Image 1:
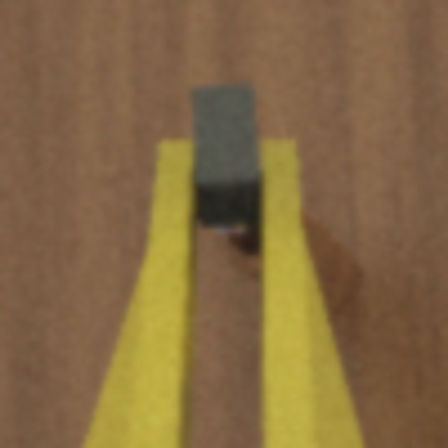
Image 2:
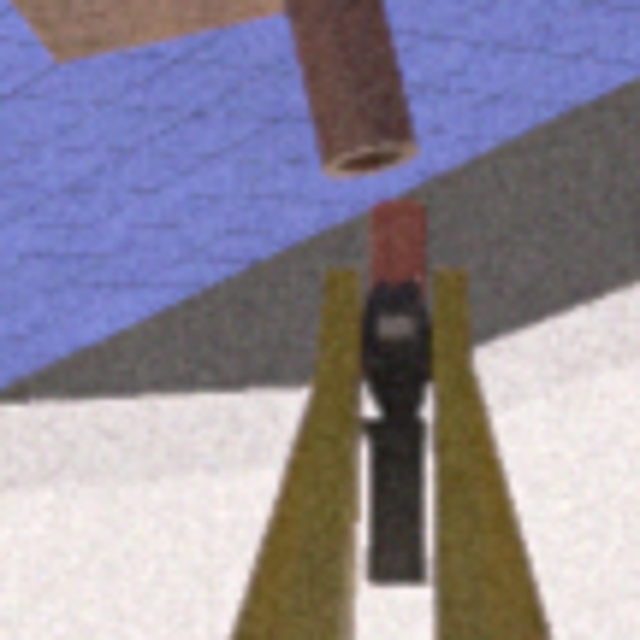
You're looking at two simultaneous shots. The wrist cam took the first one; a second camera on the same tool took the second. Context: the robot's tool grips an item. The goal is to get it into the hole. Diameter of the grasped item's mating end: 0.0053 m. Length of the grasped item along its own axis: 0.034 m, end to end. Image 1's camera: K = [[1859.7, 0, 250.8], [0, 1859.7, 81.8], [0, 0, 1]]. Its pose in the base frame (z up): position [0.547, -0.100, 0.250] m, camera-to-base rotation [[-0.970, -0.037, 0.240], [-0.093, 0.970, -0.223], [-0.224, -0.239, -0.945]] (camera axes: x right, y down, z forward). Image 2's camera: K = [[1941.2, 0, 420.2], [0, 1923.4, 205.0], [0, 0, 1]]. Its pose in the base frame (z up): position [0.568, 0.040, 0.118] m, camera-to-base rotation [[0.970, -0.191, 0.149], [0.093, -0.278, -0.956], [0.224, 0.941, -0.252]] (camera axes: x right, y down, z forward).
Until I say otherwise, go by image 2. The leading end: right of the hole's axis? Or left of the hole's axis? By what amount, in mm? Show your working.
Leading end at (398, 206), hole at (371, 161)
Gap along the axis ≈ 4.4 mm
Pushed straight in, it lands at (387, 161)
Its miss has a component of 16.2 px right
Scale that way ≈ 10.94 px/mm
Offset = 16.2 / 10.94 = 1.5 mm
Final answer: 1.5 mm right
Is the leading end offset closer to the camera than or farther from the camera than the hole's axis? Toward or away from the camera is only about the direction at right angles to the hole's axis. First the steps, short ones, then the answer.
Image 2: leading end at (398, 206), hole at (371, 161)
Image 1: leading end at (230, 208), hole at (255, 226)
Let g be the gap along the axis, d the offset away from image 2's camera, and s the offset to the right in image 2
s ≈ 1.5 mm
In image 2 it looks 4.6 mm out along the axis: 0.96 g + 0.28 d = 4.6
In image 1 it looks 0.1 mm across the axis (down is positive): -0.76 d + 0.65 s = 0.1
Solving: g = 4.5 mm, d = 1.2 mm
Final answer: farther
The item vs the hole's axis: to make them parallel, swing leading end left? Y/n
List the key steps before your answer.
Leading end at (398, 206)
30 mm back along its center line: (397, 535)
If it were straight, that would be at (474, 527)
The difference has a component of 77.1 px left
At about 11.47 px/mm, that's 77.1 / 11.47 = 6.7 mm
Its tail end leans asin(6.7 / 30) = 13° that way, so its leading end points right
Final answer: yes
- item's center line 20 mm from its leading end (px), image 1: (227, 167)
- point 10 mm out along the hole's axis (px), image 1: (231, 209)
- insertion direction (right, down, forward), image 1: [0.22, 0.24, 0.94]
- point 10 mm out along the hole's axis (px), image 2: (395, 264)
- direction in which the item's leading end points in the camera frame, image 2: [0.00, -0.97, 0.26]
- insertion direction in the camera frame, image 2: [-0.22, -0.94, 0.25]
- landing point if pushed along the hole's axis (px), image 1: (240, 216)
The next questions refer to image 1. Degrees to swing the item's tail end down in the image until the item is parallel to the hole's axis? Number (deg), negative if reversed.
0
